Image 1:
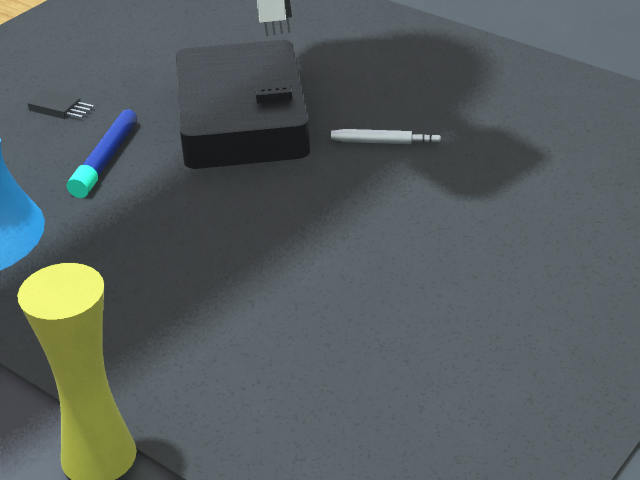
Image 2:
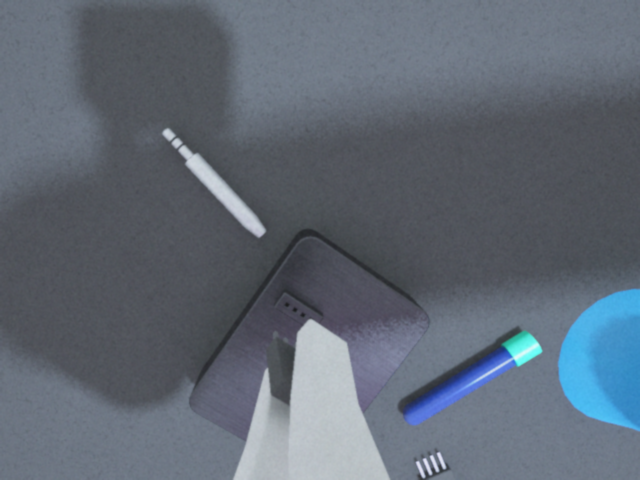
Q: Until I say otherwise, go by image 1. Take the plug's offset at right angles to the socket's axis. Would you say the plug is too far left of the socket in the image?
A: No
